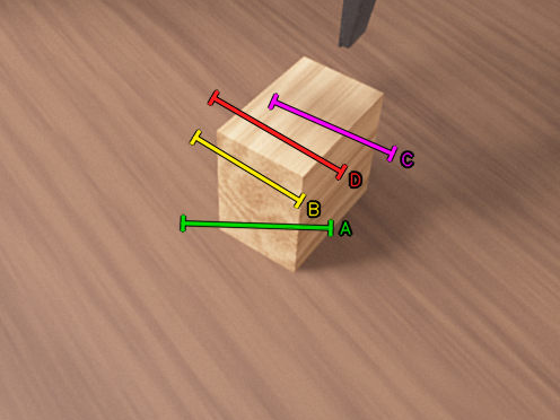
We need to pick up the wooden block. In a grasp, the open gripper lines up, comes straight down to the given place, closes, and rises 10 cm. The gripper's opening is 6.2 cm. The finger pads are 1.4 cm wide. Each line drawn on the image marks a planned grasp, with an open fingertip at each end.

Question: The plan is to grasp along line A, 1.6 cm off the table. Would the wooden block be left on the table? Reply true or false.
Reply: true
